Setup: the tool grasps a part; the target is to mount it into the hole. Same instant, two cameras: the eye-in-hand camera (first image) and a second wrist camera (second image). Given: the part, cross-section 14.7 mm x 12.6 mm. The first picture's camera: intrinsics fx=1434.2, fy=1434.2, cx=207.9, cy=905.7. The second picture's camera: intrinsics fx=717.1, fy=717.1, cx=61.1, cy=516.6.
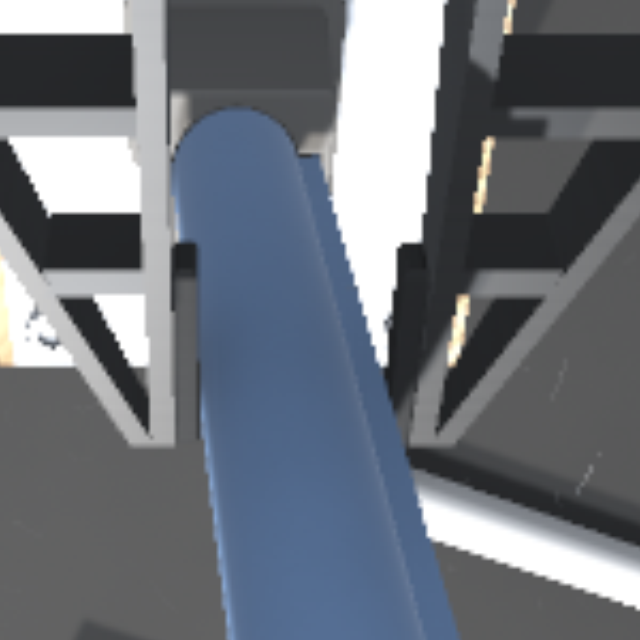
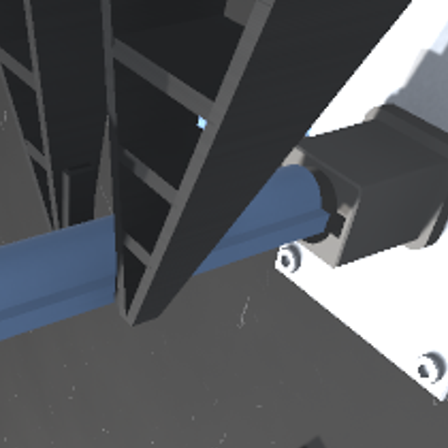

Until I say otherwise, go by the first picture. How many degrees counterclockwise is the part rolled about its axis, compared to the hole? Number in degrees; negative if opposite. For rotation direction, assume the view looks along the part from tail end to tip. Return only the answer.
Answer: 0.0

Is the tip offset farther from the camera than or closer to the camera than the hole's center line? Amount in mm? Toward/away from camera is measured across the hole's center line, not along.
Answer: Closer, 1.9 mm

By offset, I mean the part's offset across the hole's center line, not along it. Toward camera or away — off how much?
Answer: 1.9 mm toward the camera.

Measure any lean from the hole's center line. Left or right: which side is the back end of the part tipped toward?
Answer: Right

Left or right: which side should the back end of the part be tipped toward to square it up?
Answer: Left

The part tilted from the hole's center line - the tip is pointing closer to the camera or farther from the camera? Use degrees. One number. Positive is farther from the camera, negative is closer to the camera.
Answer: 2.8

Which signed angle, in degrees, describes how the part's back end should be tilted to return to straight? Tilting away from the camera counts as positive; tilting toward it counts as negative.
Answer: +2.8°
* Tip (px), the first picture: (234, 174)
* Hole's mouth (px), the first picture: (235, 174)
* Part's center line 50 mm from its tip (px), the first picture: (287, 449)
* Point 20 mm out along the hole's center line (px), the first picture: (238, 276)
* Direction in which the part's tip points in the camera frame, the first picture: [-0.07, -0.75, 0.65]
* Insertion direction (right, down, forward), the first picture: [0.00, -0.79, 0.61]
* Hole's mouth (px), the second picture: (310, 206)
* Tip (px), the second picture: (295, 201)
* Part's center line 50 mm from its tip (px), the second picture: (64, 272)
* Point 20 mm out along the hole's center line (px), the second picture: (222, 233)
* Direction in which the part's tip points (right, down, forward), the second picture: [0.85, -0.39, 0.37]
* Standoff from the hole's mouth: 4.1 mm
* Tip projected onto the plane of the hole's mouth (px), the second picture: (312, 196)
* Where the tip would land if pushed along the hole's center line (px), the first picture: (234, 155)
